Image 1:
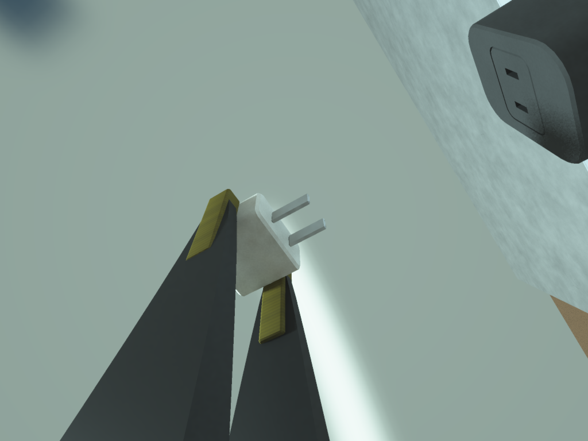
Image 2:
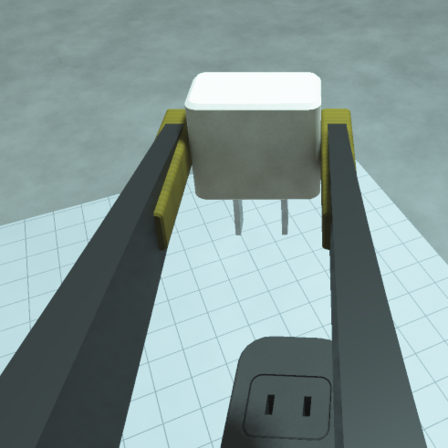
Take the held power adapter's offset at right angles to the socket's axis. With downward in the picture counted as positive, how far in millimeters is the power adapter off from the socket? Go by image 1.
+2.7 mm
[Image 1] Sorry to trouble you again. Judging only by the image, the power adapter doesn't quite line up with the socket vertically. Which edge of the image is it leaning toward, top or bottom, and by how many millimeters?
Bottom, 2.7 mm
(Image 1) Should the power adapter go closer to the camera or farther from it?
Closer
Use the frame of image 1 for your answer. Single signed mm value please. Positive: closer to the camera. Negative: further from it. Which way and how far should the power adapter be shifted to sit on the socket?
3.6
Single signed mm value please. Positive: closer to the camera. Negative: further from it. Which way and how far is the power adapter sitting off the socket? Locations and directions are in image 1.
-3.6
